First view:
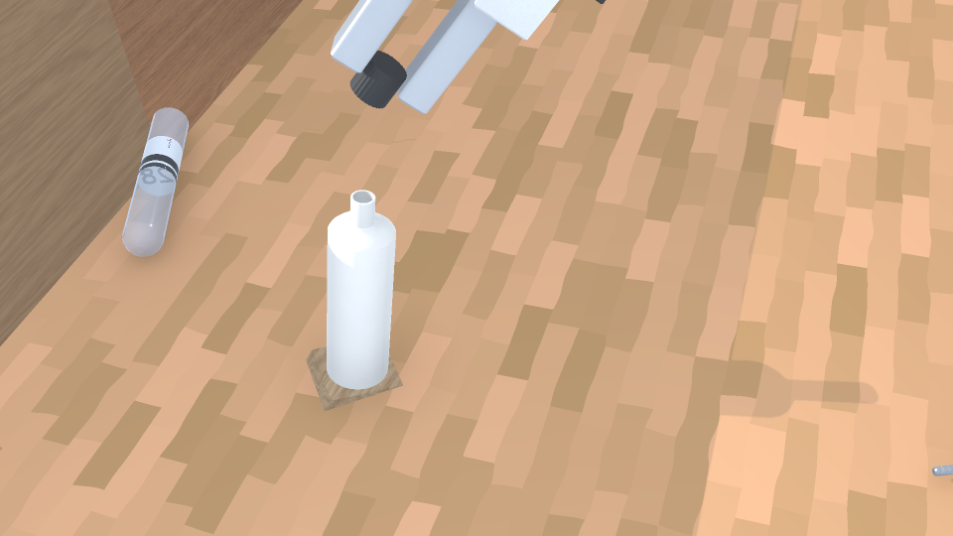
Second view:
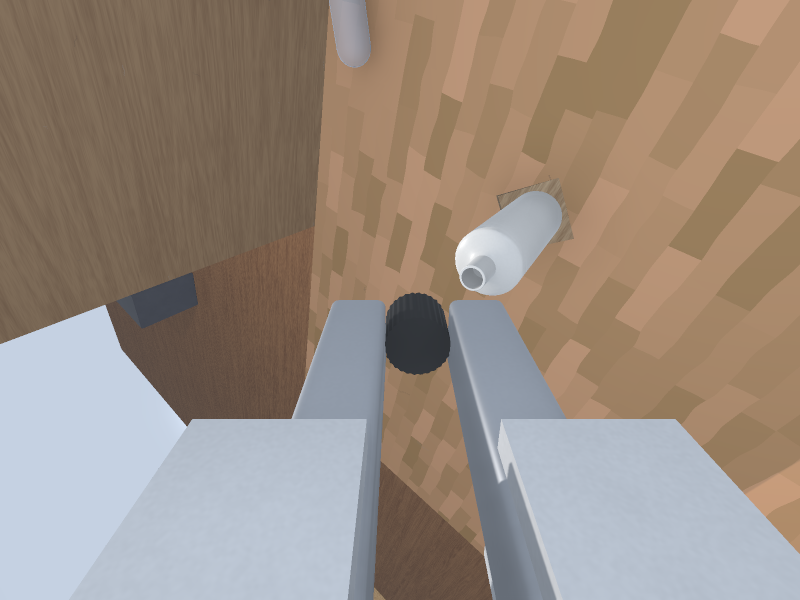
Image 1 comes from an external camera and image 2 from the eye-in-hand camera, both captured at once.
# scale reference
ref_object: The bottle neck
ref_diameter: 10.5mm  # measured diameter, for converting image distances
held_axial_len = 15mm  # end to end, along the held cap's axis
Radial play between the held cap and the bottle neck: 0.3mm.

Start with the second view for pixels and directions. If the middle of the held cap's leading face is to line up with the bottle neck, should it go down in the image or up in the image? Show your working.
Leading end at (415, 319), bottle neck at (472, 278)
Gap along the axis ≈ 46.7 mm
Pushed straight on, it lands at (473, 266)
Its miss has a component of 12.7 px up in the image
Scale that way ≈ 2.43 px/mm
Offset = 12.7 / 2.43 = 5.2 mm
Answer: down
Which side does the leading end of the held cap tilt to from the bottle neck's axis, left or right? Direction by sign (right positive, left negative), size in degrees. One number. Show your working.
Leading end at (415, 319)
10 mm back along its center line: (416, 336)
If it were straight, that would be at (397, 335)
The difference has a component of 17.3 px right
At about 3.44 px/mm, that's 17.3 / 3.44 = 5.0 mm
Its tail end leans asin(5.0 / 10) = 30° that way, so its leading end points left
Answer: -30
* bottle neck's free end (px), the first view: (363, 197)
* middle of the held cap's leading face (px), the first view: (368, 93)
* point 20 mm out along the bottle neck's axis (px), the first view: (364, 157)
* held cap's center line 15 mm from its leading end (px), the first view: (388, 65)
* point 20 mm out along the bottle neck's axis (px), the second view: (451, 299)
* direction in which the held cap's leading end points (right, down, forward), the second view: [0.00, -0.40, 0.92]
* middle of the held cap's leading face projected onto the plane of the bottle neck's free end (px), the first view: (364, 189)
